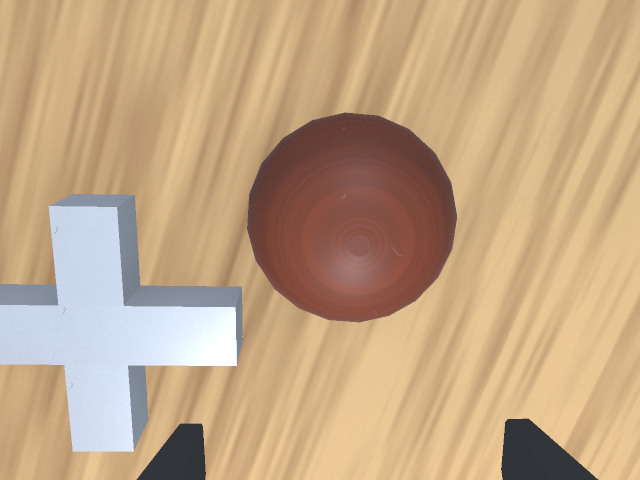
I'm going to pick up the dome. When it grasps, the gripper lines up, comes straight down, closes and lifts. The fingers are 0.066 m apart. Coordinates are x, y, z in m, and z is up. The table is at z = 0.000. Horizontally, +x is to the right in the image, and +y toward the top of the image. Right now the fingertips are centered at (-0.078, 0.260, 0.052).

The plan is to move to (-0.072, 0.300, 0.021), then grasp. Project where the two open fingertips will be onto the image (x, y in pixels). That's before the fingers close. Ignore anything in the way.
(238, 237) and (499, 235)

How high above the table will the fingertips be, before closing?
0.021 m

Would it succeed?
No

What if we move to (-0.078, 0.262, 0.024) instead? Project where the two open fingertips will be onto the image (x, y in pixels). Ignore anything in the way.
(220, 379) and (471, 376)

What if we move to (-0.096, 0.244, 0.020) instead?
(159, 432) and (398, 429)

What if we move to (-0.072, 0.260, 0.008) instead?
(249, 360) and (476, 358)
